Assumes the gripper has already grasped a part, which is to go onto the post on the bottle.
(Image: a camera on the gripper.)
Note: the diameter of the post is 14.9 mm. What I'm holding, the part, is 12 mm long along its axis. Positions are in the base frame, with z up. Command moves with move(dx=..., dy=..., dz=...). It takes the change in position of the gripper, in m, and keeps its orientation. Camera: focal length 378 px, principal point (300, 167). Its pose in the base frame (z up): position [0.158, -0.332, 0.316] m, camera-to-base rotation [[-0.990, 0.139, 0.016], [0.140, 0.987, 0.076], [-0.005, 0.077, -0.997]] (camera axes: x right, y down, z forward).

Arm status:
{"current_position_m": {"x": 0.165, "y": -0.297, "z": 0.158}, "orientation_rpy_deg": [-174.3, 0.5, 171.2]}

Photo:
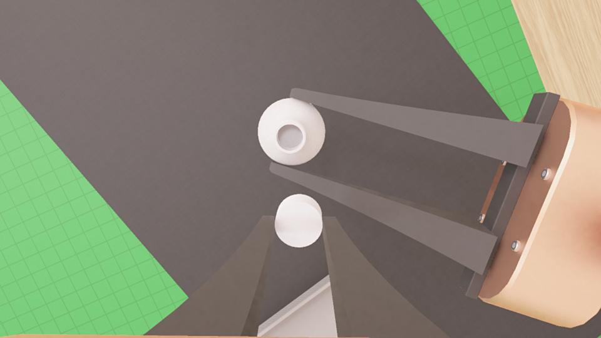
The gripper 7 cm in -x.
move(dx=-0.070, dy=0.000, dz=0.000)
